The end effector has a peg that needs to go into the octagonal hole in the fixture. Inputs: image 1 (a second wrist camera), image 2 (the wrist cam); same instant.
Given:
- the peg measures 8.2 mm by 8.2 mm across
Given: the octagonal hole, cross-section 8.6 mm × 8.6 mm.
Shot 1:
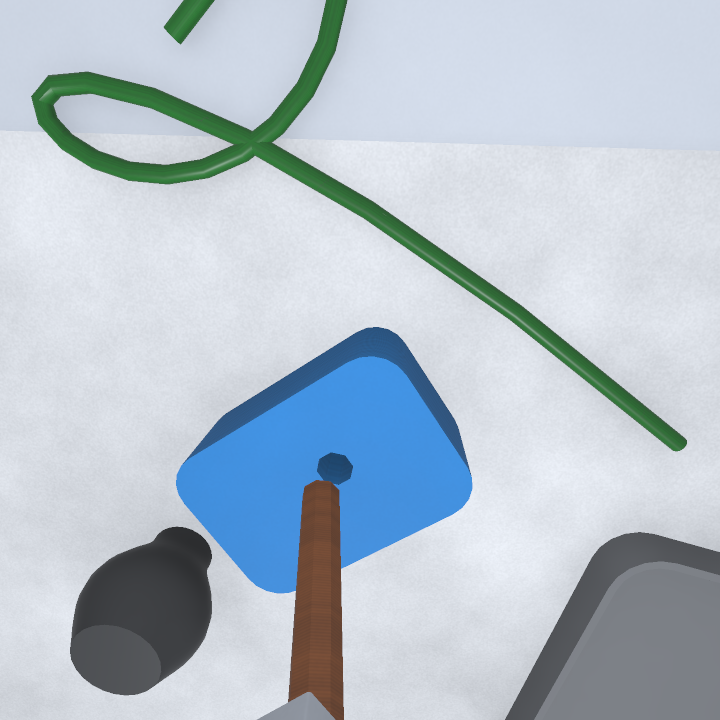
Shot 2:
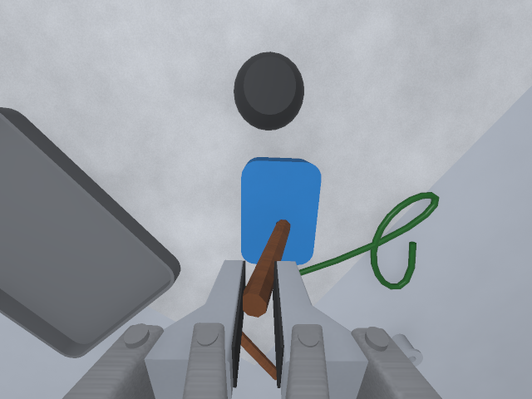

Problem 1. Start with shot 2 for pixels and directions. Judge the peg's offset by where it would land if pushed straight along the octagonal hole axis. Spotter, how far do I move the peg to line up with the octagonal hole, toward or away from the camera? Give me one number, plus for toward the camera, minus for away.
-3.0 mm

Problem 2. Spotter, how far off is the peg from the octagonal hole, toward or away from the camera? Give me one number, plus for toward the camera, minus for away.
+3.0 mm

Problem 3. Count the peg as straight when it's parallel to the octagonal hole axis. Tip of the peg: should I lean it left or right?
Left.

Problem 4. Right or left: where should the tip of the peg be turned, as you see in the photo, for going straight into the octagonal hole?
left

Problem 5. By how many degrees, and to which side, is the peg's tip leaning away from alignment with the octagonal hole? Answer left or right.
13 degrees, right

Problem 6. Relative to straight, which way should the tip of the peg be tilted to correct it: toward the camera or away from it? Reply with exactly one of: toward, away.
toward
